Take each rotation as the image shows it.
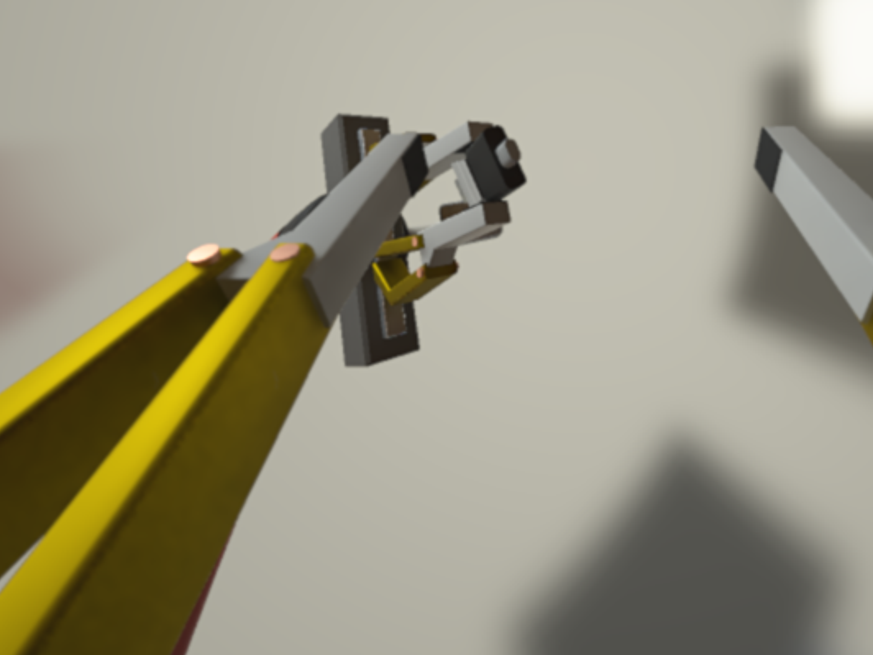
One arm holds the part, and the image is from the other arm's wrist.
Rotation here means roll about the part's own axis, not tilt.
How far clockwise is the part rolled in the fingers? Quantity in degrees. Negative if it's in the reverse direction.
-14
